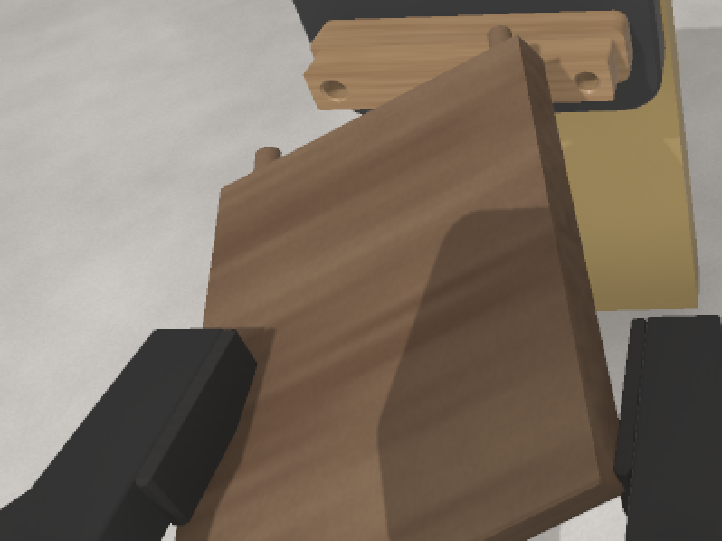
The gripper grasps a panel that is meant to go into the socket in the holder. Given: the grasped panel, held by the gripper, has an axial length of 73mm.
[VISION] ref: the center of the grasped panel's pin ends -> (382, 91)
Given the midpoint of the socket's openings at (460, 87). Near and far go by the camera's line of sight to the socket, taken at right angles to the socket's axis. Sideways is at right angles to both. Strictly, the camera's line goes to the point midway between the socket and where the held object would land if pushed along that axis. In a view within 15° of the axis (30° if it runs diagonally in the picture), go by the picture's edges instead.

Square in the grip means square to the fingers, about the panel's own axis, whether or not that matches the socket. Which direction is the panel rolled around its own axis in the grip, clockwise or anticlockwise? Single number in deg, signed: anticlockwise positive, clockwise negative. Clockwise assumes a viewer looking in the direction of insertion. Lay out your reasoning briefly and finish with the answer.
Across its leading end, its midline runs from (259, 156) to (508, 26)
Square in the fingers, that would run from (228, 133) to (526, 53)
So it's rolled about 18° anticlockwise
Final answer: 18
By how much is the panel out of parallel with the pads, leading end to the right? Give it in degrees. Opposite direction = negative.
-18
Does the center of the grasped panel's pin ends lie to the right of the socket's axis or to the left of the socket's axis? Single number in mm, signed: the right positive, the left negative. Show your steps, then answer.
Leading end at (382, 91), socket at (460, 87)
Gap along the axis ≈ 5.3 mm
Pushed straight in, it lands at (393, 72)
Its miss has a component of 66.2 px to the left
Scale that way ≈ 5.87 px/mm
Offset = 66.2 / 5.87 = 11.3 mm
Final answer: -11.3
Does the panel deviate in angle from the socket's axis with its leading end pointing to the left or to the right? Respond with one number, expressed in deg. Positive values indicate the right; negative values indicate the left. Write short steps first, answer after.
Leading end at (382, 91)
50 mm back along its center line: (391, 385)
If it were straight, that would be at (229, 364)
The difference has a component of 157.1 px to the right
At about 8.41 px/mm, that's 157.1 / 8.41 = 18.7 mm
Its tail end leans asin(18.7 / 50) = 22° that way, so its leading end points to the left
Final answer: -22
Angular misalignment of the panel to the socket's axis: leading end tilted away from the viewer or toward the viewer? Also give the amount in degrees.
1° toward
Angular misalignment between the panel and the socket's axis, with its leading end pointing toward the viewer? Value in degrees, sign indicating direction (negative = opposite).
1
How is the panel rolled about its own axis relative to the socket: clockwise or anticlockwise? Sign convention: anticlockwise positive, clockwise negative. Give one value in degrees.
21
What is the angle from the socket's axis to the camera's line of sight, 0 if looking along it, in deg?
43
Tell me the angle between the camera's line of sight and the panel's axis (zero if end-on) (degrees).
50
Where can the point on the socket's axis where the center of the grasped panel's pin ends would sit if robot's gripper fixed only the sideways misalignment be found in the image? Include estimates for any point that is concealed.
(451, 106)
